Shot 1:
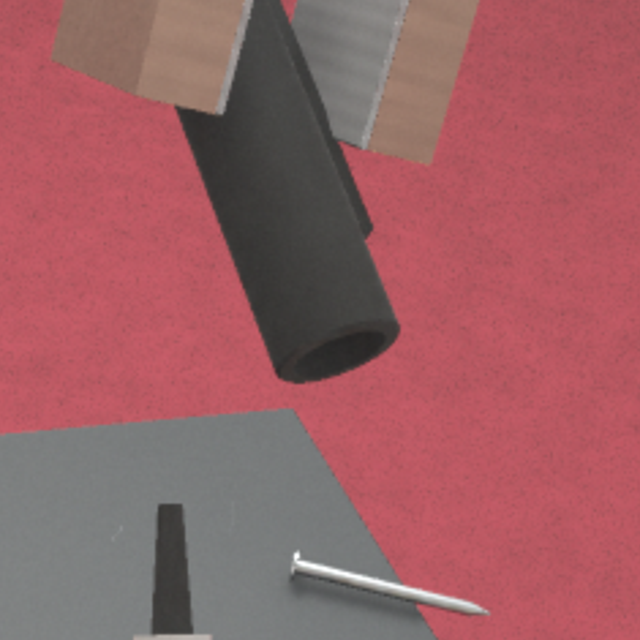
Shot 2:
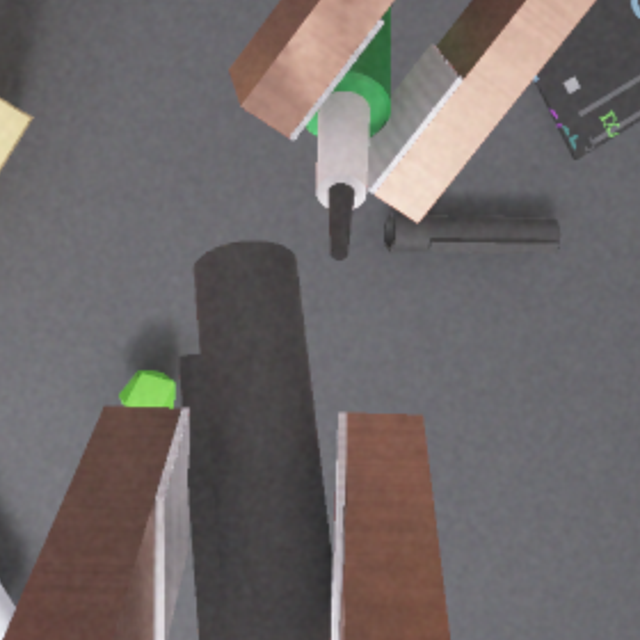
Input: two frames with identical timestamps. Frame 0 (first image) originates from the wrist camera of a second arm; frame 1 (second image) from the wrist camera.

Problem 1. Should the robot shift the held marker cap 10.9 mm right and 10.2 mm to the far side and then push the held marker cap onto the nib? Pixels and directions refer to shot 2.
No. Tilt the held marker cap's back end 9.6° left and 18.2° to the near side, pivoting on its leading end. Then make that move, and push it straight on.
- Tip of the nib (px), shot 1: [170, 504]
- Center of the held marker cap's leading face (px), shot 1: [339, 354]
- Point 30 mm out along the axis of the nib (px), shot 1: [165, 166]
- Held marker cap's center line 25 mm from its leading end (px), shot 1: [243, 108]
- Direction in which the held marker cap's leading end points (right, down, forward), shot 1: [0.35, 0.90, -0.27]
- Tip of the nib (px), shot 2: [339, 254]
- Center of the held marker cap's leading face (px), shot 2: [245, 263]
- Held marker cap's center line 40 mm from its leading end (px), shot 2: [282, 633]
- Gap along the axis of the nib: 12.3 mm
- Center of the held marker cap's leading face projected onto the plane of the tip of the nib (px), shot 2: [253, 187]
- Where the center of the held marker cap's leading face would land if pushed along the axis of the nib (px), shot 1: [343, 497]
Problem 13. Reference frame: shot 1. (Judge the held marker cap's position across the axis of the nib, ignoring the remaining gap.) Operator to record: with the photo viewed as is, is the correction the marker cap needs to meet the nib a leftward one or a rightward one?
Leftward
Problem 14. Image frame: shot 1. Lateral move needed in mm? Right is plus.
-14.7 mm
